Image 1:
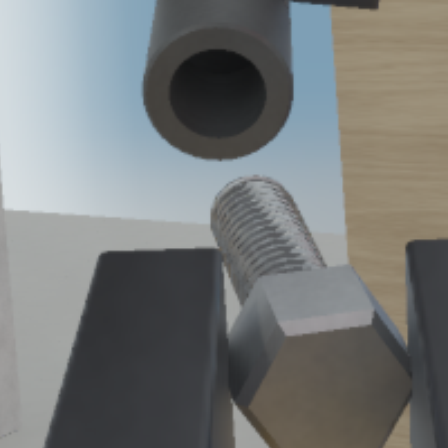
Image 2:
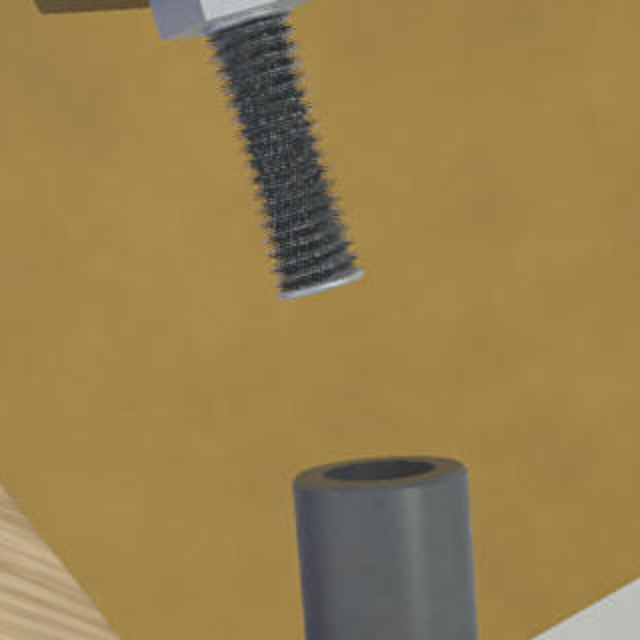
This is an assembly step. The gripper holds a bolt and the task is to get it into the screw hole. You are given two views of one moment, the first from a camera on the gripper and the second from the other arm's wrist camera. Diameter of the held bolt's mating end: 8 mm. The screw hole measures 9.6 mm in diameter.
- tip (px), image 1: x=251, y=212
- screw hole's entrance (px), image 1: x=217, y=94
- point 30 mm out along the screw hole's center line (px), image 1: x=208, y=242
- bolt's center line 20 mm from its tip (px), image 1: x=299, y=321
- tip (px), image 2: x=321, y=287
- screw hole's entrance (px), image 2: x=379, y=470
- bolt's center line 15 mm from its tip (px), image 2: x=272, y=114
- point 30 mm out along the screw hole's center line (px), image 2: x=352, y=106
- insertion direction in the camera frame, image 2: [0.08, 0.98, 0.17]
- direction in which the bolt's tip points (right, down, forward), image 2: [0.27, 0.94, 0.21]
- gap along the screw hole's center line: 15.4 mm
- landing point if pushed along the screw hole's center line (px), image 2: x=335, y=464
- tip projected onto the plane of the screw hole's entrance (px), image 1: x=252, y=139
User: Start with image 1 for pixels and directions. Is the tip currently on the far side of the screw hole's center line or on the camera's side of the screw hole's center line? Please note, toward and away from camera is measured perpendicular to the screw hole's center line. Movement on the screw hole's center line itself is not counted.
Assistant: far side
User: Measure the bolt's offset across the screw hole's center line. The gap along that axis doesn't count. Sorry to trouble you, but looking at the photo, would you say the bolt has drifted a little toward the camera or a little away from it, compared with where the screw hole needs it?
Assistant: away
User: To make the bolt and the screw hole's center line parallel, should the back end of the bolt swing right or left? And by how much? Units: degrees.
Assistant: 11 deg left
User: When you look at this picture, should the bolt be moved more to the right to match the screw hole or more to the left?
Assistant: left
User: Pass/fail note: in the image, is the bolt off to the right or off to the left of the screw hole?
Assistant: Off to the right
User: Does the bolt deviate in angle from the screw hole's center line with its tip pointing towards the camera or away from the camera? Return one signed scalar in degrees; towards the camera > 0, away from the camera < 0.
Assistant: -2
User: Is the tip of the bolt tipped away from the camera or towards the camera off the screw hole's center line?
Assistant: away
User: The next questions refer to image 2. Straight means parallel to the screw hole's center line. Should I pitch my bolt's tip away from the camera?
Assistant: No.
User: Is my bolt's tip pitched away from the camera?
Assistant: Yes.
